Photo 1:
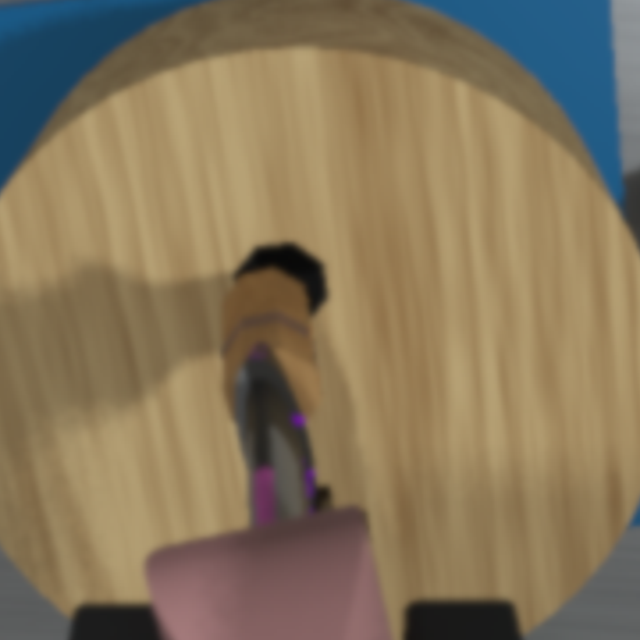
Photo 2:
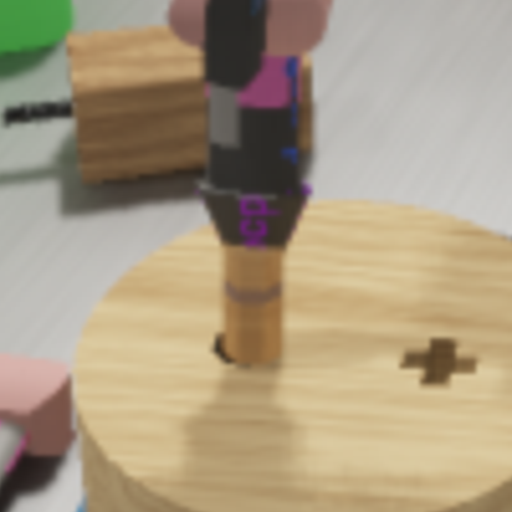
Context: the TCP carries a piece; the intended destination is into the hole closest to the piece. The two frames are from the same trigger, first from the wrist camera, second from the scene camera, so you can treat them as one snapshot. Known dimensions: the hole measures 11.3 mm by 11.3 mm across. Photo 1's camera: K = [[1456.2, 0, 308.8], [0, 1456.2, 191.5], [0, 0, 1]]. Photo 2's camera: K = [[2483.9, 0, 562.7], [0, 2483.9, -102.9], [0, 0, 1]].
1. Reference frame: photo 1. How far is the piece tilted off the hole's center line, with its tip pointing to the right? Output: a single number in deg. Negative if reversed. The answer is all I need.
-5
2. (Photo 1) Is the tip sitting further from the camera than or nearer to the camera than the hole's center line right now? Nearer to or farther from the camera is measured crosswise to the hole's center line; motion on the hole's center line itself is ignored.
further
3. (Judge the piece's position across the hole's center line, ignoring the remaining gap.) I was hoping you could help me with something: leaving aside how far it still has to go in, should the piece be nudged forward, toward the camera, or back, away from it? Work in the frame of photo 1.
forward
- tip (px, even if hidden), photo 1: [266, 307]
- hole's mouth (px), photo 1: [281, 286]
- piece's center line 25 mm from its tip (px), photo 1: [272, 396]
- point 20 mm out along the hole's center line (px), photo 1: [274, 351]
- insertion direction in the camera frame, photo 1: [0.02, -0.33, 0.94]
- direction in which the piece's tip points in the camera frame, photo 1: [-0.06, -0.34, 0.94]
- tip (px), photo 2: [254, 348]
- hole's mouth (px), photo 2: [245, 344]
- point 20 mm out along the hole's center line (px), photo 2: [240, 261]
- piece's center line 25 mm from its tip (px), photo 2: [254, 237]
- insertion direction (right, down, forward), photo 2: [-0.02, 0.88, 0.48]
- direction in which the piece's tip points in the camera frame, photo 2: [-0.05, 0.91, 0.41]
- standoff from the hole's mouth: 1 mm
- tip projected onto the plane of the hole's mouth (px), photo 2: [254, 353]
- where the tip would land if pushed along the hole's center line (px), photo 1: [266, 304]
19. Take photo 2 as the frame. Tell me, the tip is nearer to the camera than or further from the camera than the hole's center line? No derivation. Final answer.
nearer
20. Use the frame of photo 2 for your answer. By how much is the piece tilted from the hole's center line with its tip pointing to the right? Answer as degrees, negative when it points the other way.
-2
